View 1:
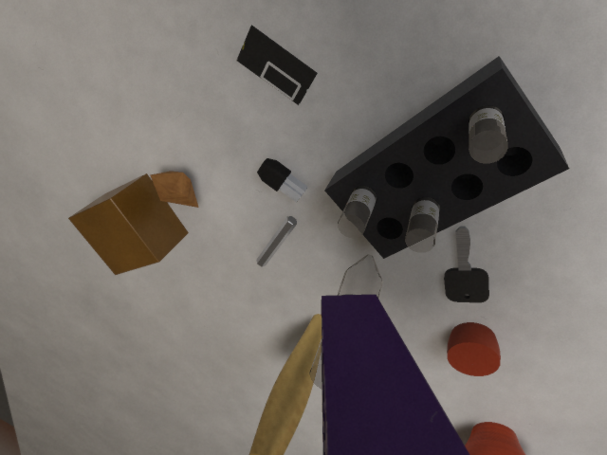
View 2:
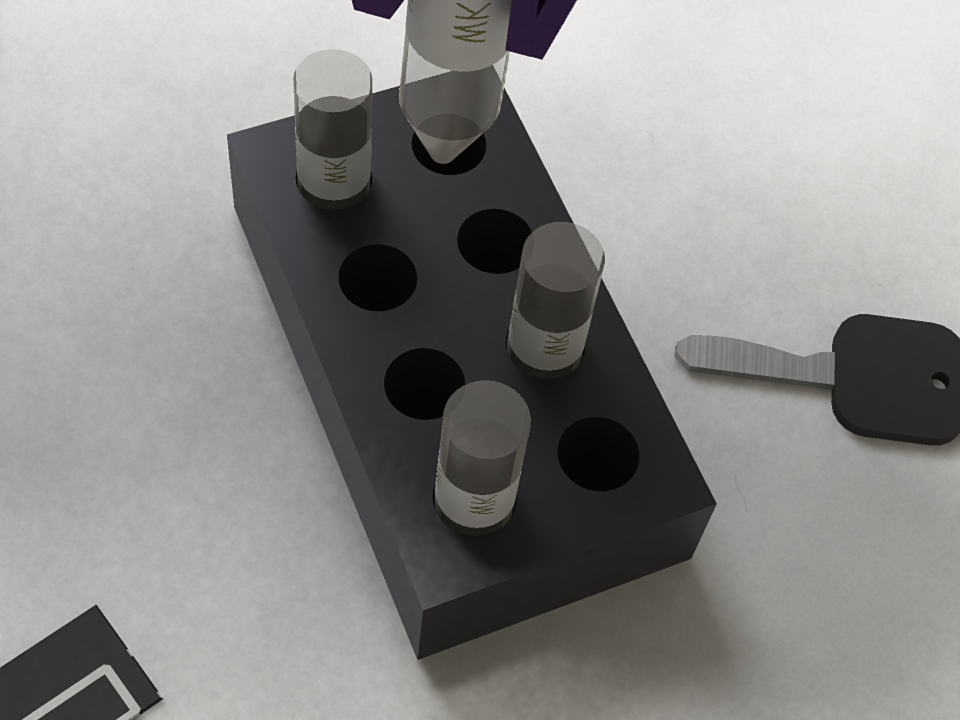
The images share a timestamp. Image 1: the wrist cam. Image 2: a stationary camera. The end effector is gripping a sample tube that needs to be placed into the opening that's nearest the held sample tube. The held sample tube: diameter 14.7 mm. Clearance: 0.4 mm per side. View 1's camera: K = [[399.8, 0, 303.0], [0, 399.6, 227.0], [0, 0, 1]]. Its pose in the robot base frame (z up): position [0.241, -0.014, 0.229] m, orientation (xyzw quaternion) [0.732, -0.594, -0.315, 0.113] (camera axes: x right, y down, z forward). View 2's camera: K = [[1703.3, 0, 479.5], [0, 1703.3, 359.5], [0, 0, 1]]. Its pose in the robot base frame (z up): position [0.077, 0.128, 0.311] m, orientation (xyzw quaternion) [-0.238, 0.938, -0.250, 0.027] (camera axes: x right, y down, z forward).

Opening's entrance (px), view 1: (398, 175)
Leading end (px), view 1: (369, 258)
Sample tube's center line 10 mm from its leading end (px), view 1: (364, 274)
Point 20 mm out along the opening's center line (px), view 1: (393, 193)
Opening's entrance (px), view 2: (424, 383)
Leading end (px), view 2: (442, 153)
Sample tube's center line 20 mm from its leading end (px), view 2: (454, 68)
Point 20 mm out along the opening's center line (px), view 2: (429, 331)
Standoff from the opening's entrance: 75 mm
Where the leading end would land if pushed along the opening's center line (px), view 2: (422, 388)
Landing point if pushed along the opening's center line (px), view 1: (396, 175)

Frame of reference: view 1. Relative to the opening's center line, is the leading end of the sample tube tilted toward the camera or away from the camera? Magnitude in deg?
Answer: 1 degree toward

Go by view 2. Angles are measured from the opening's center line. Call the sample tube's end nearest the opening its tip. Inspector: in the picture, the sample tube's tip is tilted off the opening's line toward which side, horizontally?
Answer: Left
